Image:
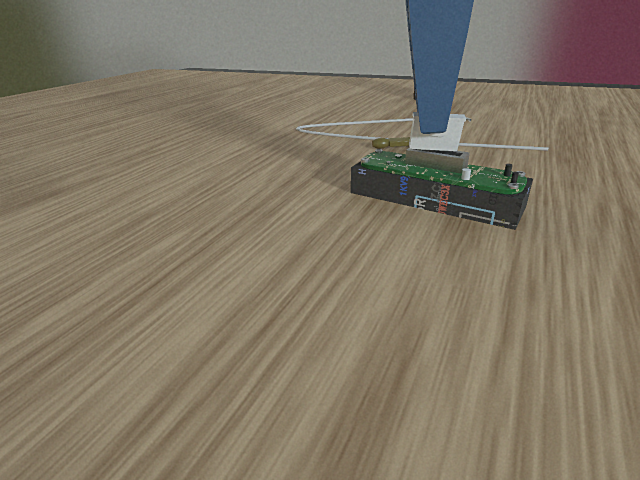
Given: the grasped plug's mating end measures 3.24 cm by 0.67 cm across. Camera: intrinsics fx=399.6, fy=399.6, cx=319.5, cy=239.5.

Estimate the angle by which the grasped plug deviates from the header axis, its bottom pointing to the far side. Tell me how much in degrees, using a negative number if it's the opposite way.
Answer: 6
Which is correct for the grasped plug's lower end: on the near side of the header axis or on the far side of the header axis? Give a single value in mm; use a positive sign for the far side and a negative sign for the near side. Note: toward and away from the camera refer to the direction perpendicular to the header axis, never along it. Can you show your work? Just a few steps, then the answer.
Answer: Bottom at x=432, y=148, header at x=437, y=151
Gap along the axis ≈ 1.5 mm
Pushed straight in, it lands at x=432, y=150
Its miss has a component of 0.6 px to the far side
Scale that way ≈ 0.45 px/mm
Offset = 0.6 / 0.45 = 1.3 mm
So: 1.3
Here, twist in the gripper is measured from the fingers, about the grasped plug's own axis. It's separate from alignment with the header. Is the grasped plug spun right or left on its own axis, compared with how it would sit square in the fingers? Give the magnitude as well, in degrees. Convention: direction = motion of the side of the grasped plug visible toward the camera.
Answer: right, 4 deg
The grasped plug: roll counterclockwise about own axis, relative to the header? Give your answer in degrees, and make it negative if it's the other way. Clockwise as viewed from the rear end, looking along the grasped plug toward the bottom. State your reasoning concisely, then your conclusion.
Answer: Across its bottom, its midline runs from x=409, y=146 to x=456, y=149
Matched to the header, that would run from x=410, y=142 to x=455, y=154
So it's rolled about 28° counterclockwise
So: 28
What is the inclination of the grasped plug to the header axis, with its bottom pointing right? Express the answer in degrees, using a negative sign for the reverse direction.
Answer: -5
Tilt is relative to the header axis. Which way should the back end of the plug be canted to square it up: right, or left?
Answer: It should be canted left.
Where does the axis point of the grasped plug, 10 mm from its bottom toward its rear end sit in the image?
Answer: x=435, y=134
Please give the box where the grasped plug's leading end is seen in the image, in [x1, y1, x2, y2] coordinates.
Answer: [408, 144, 456, 151]
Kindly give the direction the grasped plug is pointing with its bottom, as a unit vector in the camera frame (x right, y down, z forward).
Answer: [-0.02, 0.79, 0.62]
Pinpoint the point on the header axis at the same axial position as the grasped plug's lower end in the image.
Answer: x=437, y=149
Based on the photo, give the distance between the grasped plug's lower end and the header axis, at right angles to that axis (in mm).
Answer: 3.8 mm
